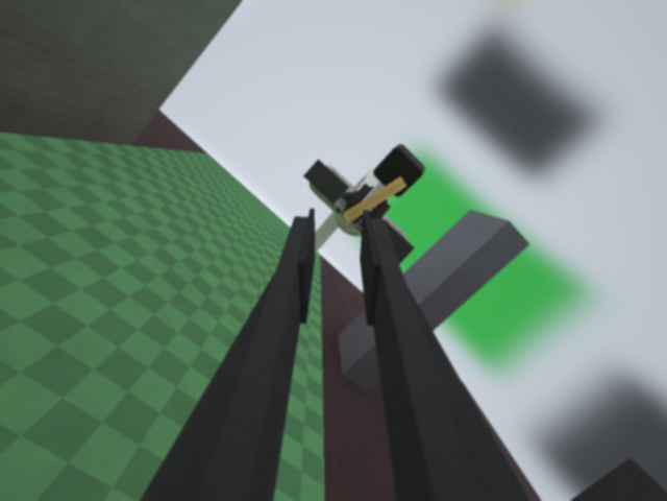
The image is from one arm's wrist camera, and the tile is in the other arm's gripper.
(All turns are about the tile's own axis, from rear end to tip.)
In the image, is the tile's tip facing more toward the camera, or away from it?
Toward

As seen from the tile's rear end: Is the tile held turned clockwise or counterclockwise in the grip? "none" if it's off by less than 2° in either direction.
Counterclockwise

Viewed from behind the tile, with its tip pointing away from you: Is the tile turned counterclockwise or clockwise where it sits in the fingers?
Counterclockwise
